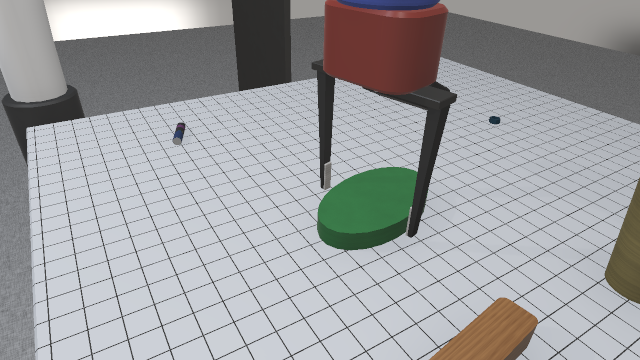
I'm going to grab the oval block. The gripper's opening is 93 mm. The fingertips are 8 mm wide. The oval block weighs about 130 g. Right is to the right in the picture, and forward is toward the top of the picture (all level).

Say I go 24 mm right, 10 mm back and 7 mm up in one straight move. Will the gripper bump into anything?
Yes.
